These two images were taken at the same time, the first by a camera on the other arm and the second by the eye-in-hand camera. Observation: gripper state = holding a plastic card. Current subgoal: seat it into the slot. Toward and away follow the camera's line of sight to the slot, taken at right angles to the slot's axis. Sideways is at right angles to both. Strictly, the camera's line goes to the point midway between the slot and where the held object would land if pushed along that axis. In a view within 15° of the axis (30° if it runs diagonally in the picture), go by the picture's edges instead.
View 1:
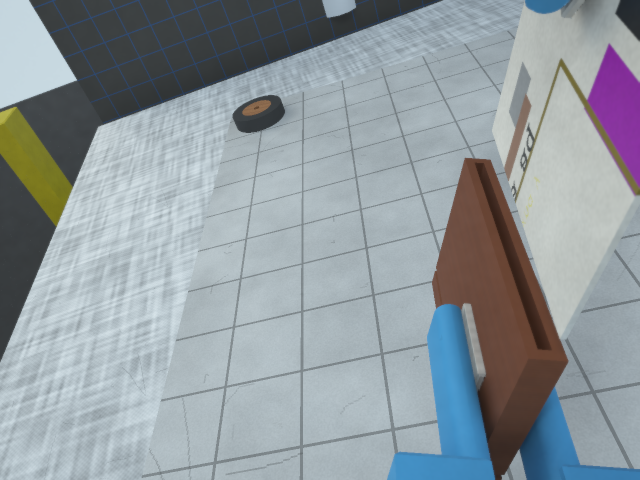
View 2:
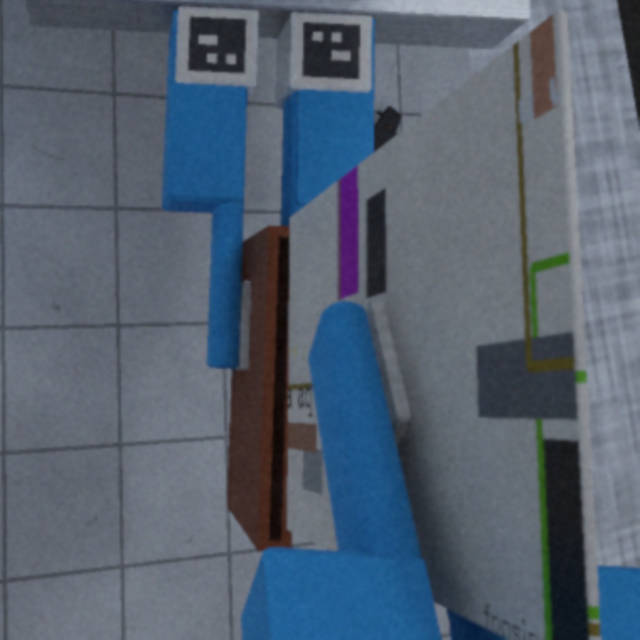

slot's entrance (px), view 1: (505, 237)
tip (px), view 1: (521, 214)
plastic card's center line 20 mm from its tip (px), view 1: (554, 117)
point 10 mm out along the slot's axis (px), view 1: (520, 194)
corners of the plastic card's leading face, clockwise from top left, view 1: (492, 134), (497, 135), (563, 332), (556, 332)
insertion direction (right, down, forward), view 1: [-0.06, 0.77, 0.64]
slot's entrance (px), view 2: (280, 386)
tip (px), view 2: (290, 368)
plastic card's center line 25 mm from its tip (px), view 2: (336, 361)
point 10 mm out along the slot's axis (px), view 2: (291, 389)
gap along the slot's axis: 8.1 mm
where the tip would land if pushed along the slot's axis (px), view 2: (281, 366)
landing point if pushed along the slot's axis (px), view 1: (508, 248)

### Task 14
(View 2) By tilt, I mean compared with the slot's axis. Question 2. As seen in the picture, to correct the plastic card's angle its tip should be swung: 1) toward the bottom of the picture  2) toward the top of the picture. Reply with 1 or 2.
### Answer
2

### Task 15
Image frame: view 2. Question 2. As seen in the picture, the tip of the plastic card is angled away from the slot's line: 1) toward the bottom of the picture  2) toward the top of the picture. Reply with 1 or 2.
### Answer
1

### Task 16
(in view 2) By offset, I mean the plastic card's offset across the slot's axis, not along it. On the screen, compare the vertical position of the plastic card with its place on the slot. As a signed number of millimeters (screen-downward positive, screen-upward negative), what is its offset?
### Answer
-3.5 mm

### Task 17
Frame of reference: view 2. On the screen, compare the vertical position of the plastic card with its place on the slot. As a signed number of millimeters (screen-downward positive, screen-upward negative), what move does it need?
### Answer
+3.5 mm

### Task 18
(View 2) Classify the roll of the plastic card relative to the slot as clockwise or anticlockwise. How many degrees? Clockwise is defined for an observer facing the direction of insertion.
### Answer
0°
